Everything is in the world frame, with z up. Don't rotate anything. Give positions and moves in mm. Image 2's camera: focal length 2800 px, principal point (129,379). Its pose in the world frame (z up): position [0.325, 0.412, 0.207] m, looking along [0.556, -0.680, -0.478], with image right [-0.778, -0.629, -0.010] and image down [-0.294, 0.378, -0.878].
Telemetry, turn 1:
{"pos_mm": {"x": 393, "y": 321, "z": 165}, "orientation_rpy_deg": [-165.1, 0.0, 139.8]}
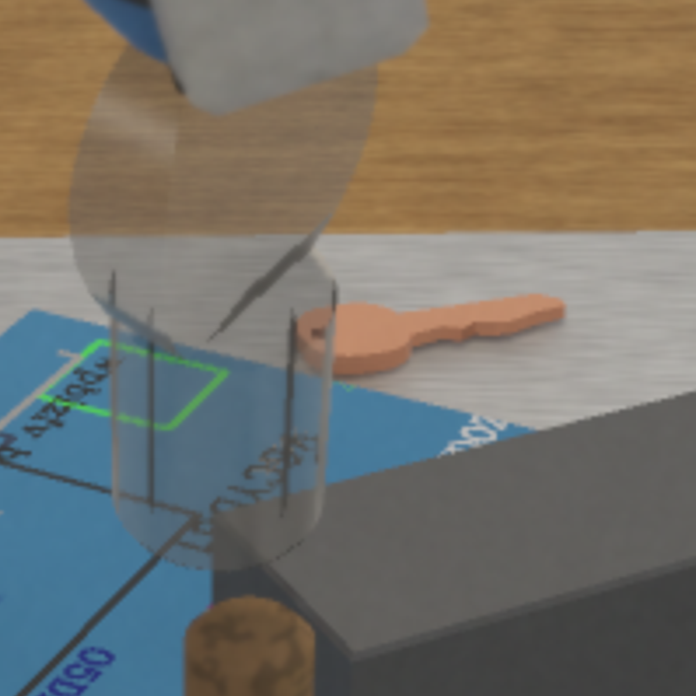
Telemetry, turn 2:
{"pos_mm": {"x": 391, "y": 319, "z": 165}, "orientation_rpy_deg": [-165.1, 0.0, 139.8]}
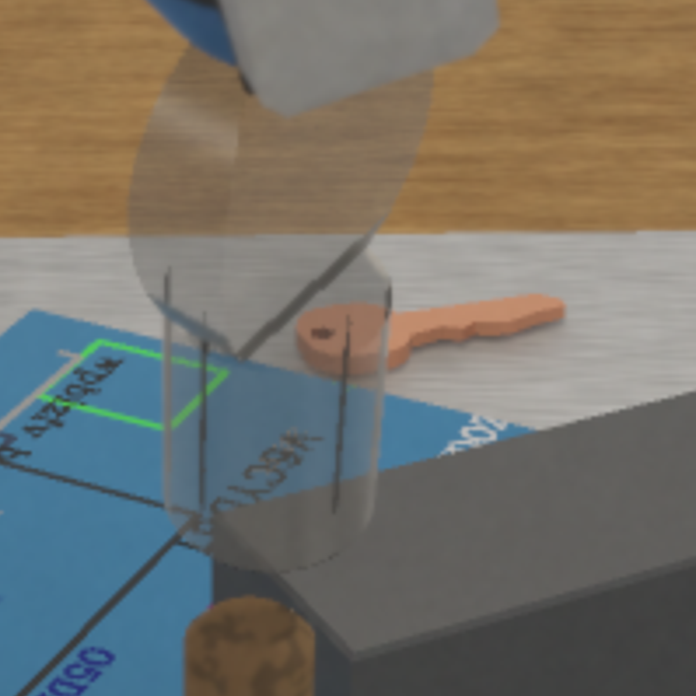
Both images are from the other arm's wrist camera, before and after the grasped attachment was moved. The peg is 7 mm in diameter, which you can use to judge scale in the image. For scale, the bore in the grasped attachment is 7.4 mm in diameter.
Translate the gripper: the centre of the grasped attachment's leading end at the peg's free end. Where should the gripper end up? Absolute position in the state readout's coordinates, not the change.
{"x": 390, "y": 322, "z": 159}

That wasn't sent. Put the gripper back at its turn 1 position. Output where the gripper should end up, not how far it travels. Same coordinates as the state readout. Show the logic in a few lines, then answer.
Now at {"x": 391, "y": 319, "z": 165}
Move by {"x": 2, "y": 2, "z": 0}
x: 391 + 2 = 393
y: 319 + 2 = 321
z: 165 + 0 = 165
So: {"x": 393, "y": 321, "z": 165}

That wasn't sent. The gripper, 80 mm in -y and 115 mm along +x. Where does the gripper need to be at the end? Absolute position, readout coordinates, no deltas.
{"x": 506, "y": 239, "z": 165}
